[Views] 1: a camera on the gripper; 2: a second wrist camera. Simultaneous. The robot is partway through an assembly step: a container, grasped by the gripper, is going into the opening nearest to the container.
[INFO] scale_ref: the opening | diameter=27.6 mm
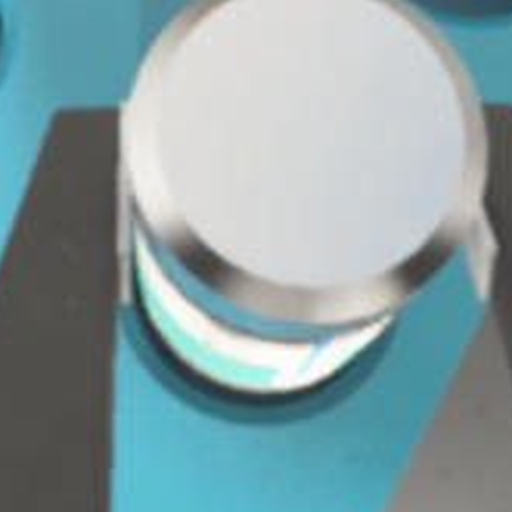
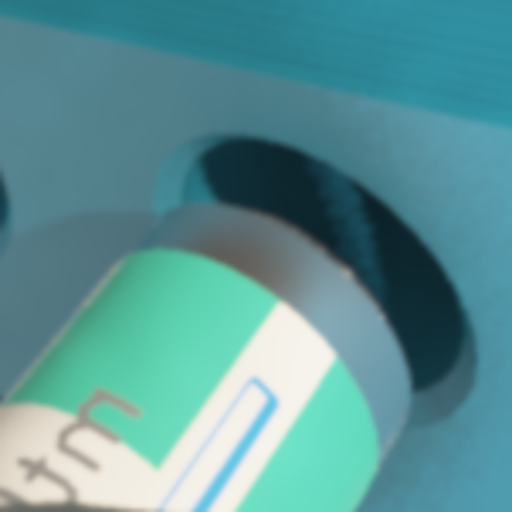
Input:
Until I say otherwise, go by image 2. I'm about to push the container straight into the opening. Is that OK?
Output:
Yes. It's lined up and straight, so guide it straight in.
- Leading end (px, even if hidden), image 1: (261, 262)
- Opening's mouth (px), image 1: (257, 268)
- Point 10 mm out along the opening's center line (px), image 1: (263, 251)
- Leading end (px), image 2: (280, 310)
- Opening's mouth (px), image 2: (303, 282)
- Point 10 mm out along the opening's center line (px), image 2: (246, 362)
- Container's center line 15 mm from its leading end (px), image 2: (189, 438)
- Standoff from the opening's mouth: 3.8 mm
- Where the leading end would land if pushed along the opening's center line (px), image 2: (302, 280)
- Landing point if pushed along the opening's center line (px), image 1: (258, 268)
